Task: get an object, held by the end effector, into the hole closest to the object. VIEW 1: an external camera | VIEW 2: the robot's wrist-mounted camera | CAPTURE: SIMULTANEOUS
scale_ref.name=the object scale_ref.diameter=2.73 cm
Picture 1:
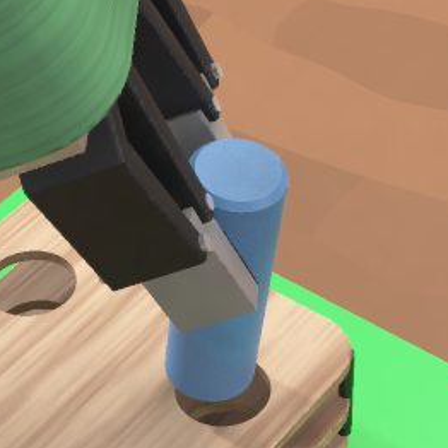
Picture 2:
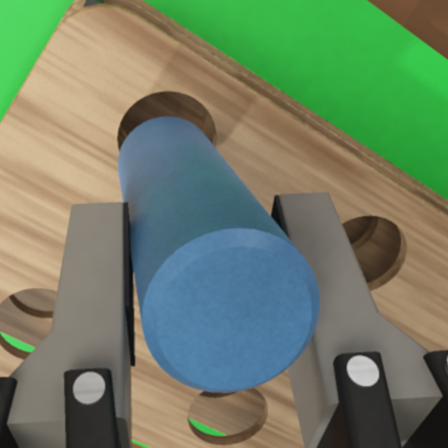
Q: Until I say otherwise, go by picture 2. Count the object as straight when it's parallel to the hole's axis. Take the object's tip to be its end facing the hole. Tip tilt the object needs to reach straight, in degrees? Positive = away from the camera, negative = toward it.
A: -6°
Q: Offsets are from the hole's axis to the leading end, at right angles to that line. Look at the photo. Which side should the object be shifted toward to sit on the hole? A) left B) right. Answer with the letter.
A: B
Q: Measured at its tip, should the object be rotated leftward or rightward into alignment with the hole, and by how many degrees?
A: Rightward, 4°
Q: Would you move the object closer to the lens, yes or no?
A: Yes
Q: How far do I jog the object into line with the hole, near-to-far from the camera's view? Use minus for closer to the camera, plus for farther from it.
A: -4 mm
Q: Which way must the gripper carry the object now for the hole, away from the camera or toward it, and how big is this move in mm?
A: Toward the camera, 4 mm.
